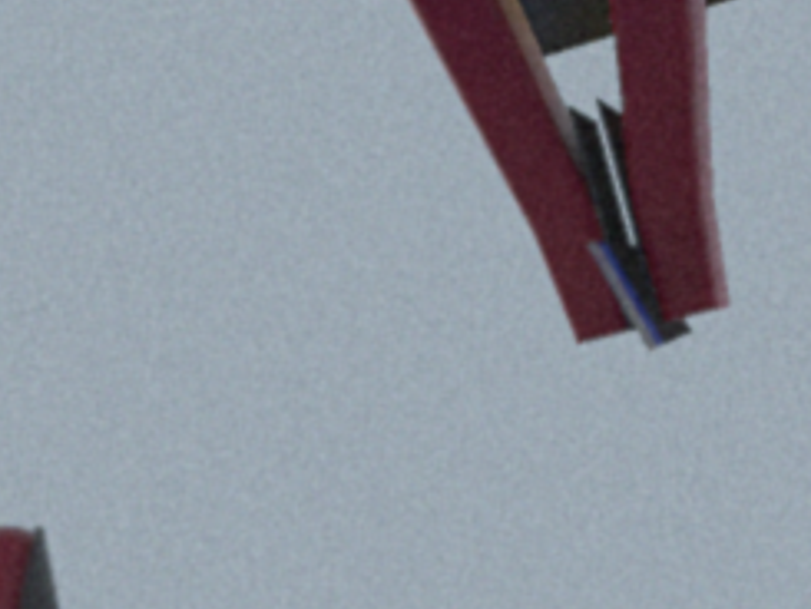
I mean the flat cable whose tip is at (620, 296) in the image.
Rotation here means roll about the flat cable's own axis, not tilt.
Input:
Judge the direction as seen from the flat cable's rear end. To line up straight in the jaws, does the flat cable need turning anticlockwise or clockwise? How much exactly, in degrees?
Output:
Anticlockwise, 15 deg
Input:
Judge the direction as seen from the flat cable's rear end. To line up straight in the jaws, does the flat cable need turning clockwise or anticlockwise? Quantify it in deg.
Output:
Anticlockwise, 15 deg
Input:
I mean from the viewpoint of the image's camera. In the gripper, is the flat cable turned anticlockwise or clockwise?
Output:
Anticlockwise
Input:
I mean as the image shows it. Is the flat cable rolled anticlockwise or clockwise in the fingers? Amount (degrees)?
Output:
Anticlockwise, 15 deg
